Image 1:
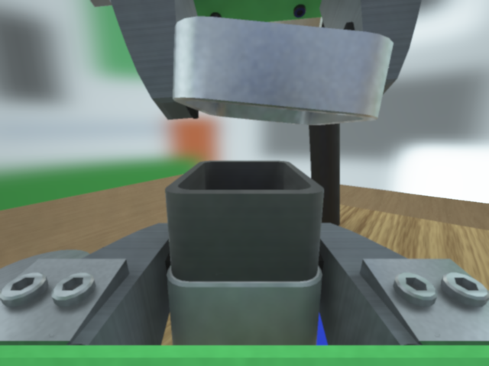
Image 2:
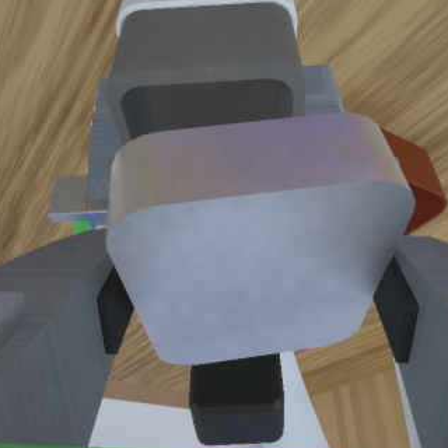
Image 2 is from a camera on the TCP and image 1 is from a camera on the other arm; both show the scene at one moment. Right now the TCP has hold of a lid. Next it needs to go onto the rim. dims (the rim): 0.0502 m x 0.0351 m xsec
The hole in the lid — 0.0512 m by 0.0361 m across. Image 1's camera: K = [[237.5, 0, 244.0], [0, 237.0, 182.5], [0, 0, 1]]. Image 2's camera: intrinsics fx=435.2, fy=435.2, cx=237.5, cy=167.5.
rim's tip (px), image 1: (244, 171)
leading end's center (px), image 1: (266, 116)
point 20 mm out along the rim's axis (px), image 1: (244, 102)
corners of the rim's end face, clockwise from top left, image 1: (157, 193), (201, 160), (287, 160), (331, 193)
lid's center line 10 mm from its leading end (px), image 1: (270, 79)
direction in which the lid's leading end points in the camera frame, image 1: [-0.09, 0.97, 0.22]
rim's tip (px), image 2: (215, 167)
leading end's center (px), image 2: (250, 233)
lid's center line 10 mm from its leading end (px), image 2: (258, 282)
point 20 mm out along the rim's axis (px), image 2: (215, 251)
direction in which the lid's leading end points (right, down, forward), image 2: [-0.13, -0.74, 0.66]
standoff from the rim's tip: 1.61 cm
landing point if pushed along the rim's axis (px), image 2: (246, 167)
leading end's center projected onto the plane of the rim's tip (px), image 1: (265, 171)

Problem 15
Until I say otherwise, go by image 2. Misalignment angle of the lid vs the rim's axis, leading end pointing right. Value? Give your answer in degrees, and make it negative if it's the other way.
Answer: -5

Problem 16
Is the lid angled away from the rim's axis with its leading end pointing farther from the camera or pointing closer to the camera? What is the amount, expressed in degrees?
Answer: farther, 1°

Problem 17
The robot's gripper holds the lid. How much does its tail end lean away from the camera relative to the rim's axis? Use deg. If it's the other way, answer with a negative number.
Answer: -1

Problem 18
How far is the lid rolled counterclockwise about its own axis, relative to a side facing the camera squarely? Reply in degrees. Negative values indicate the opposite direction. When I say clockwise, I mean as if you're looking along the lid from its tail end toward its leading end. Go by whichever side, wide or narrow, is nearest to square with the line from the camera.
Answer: -5

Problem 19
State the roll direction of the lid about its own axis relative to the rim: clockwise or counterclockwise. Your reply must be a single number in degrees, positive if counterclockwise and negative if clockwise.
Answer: -1
